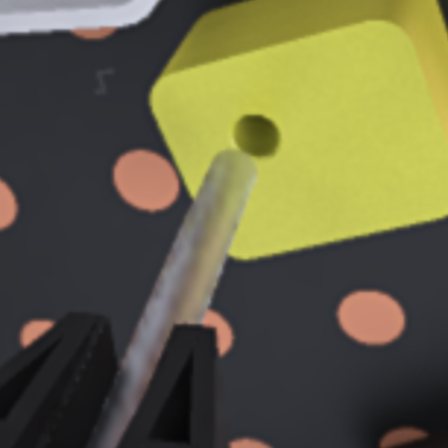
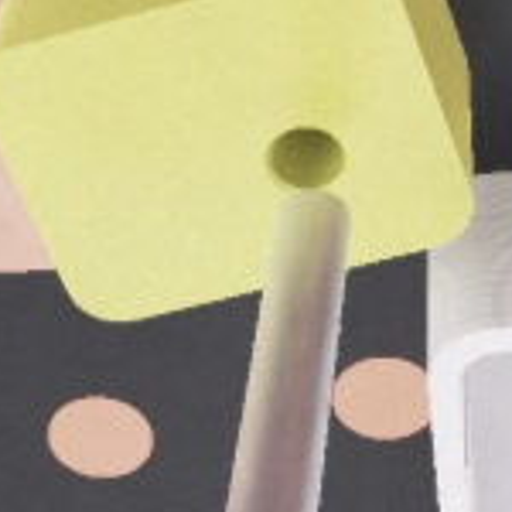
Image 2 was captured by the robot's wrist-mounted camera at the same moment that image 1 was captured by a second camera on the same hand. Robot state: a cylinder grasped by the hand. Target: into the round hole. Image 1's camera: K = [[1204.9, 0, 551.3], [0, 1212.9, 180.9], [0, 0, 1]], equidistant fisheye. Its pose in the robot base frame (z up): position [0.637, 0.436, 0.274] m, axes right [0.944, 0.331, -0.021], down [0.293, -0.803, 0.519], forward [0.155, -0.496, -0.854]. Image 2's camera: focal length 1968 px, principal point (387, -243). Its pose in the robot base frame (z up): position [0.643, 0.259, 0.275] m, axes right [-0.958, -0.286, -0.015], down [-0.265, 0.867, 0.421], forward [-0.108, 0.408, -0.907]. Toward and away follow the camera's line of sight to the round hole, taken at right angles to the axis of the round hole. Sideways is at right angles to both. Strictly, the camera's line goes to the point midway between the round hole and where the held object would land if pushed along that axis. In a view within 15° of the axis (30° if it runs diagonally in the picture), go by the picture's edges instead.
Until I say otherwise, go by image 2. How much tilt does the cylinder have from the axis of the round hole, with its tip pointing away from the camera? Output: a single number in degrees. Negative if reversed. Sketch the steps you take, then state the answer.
If it were straight, the cylinder would be seen about 38° from end-on
It's seen about 42° from end-on
Its tail end leans 42 - 38 = 4° further from the camera, so its tip points nearer to the camera
Answer: -4
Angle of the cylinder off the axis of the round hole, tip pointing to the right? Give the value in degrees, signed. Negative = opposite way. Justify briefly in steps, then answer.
Tip at (314, 218)
20 mm back along its center line: (285, 416)
If it were straight, that would be at (299, 404)
The difference has a component of 13.1 px to the left
At about 14.72 px/mm, that's 13.1 / 14.72 = 0.9 mm
Its tail end leans asin(0.9 / 20) = 3° that way, so its tip points to the right
Answer: 3
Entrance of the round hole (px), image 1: (255, 137)
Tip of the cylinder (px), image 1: (233, 170)
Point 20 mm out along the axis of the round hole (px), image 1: (214, 225)
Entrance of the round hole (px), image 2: (307, 161)
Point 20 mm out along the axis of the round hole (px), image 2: (292, 331)
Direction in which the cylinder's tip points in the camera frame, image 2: [0.06, -0.47, 0.88]
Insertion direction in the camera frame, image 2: [0.01, -0.42, 0.91]
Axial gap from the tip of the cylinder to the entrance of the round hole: 7.6 mm
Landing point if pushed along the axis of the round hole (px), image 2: (318, 158)
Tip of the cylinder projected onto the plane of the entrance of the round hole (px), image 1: (248, 139)
